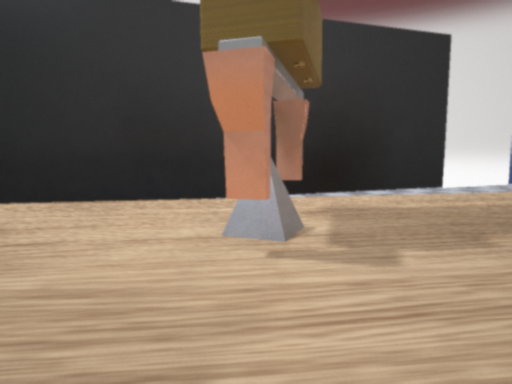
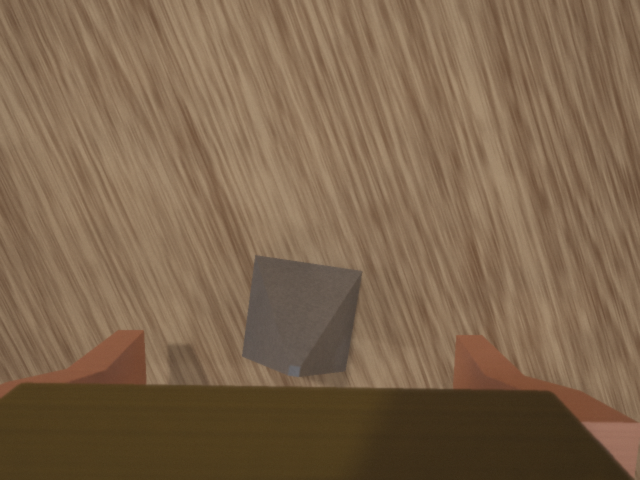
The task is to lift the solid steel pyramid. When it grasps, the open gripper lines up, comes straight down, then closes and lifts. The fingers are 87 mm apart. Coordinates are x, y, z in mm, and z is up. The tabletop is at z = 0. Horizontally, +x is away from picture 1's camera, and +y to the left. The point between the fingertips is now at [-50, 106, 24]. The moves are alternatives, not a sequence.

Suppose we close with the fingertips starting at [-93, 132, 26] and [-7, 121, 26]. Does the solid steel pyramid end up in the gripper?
No

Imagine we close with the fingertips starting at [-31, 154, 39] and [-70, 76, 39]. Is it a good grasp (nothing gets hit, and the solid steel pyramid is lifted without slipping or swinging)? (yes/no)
yes

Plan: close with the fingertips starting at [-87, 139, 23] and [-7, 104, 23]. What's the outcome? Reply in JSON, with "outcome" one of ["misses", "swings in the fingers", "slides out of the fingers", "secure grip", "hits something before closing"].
{"outcome": "secure grip"}

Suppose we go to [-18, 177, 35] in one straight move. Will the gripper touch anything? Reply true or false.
false

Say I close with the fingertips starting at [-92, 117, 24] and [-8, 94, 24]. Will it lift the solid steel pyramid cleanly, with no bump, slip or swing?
Yes

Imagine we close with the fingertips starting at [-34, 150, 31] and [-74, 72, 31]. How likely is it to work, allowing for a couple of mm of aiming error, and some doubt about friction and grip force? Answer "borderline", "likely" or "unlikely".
likely

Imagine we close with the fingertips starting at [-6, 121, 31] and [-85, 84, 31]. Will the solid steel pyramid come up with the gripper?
No

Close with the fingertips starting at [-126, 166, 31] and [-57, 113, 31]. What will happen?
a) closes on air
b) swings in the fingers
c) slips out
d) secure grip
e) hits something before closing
e

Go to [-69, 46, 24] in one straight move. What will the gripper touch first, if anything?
Nothing

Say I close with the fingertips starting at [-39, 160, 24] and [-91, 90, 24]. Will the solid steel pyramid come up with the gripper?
No
